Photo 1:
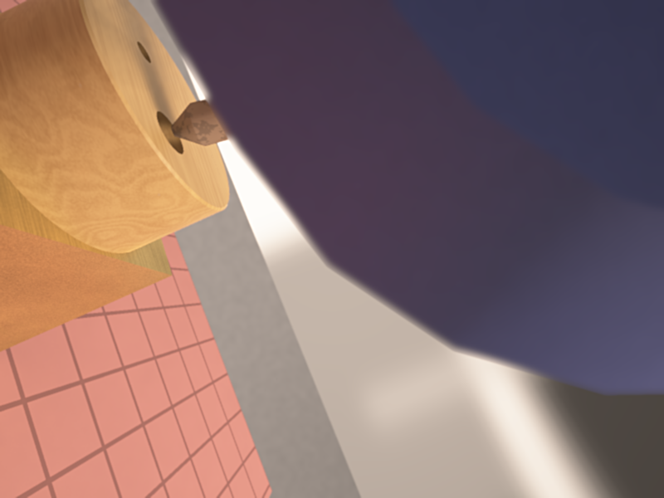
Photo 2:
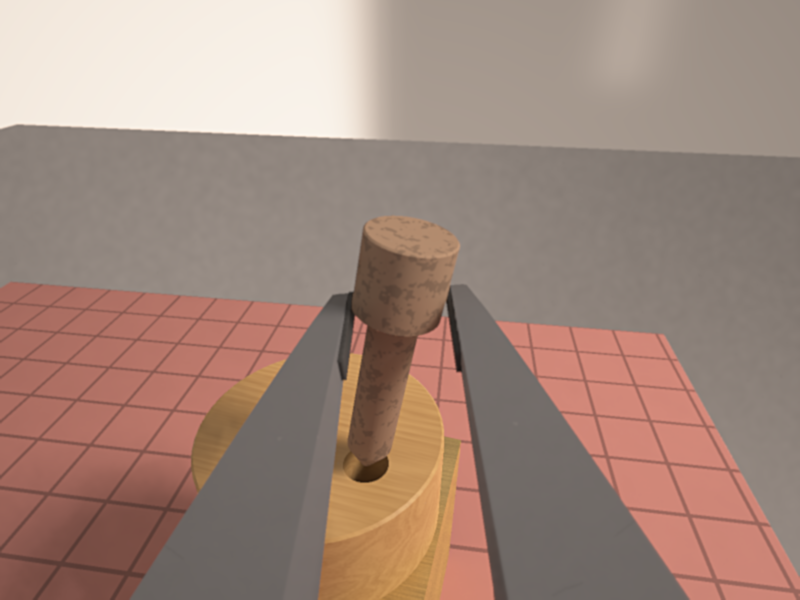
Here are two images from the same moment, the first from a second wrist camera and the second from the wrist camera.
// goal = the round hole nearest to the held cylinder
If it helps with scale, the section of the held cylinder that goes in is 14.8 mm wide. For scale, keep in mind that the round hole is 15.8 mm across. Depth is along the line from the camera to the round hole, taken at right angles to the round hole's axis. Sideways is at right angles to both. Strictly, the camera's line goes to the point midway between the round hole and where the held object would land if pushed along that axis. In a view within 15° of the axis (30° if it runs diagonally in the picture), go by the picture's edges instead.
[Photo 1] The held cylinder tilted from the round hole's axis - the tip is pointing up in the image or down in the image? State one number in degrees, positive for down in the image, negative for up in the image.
-9
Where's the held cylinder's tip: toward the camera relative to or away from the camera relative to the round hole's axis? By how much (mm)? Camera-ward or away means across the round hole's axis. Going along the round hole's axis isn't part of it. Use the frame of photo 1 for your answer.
0 mm
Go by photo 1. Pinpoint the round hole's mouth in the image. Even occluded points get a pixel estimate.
x=170, y=133
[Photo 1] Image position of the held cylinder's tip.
x=173, y=131
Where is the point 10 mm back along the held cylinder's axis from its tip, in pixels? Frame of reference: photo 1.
x=201, y=124
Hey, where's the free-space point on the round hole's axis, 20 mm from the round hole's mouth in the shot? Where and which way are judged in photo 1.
x=222, y=108
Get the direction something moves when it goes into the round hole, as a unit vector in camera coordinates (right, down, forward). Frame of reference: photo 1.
[-0.91, 0.40, 0.06]
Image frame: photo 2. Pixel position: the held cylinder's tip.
x=365, y=461
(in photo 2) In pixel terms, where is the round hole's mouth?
x=366, y=463
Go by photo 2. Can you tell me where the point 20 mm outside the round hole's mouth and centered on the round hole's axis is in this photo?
x=364, y=421
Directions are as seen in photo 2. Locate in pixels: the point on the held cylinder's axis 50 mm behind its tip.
x=390, y=342
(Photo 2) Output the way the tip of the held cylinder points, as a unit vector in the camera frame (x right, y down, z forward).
[-0.17, 0.85, 0.49]
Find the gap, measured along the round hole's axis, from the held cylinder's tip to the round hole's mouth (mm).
1 mm
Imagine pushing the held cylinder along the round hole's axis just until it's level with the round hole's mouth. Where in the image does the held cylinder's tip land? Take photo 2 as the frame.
x=366, y=464
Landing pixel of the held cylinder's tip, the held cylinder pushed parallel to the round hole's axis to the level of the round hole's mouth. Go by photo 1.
x=170, y=132
